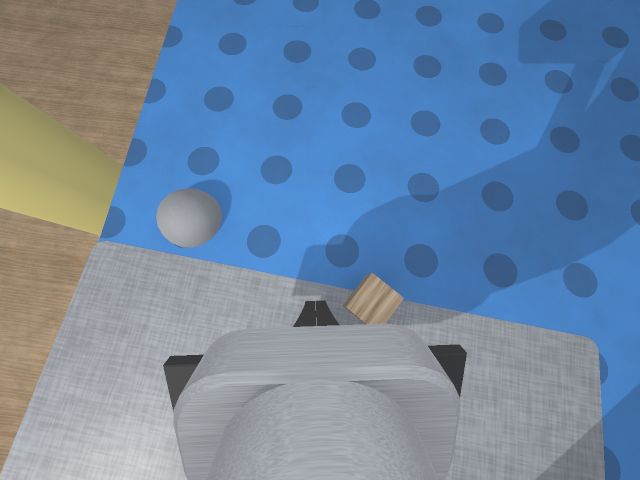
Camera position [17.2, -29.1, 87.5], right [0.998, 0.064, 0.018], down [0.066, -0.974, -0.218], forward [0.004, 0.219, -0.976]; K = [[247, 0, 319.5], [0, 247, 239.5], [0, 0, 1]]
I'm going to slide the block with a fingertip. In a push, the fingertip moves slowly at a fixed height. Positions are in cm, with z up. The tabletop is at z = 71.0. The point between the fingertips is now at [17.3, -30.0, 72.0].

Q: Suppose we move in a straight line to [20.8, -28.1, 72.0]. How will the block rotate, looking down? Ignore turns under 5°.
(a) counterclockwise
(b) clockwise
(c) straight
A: b

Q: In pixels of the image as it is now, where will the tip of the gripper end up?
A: [375, 282]
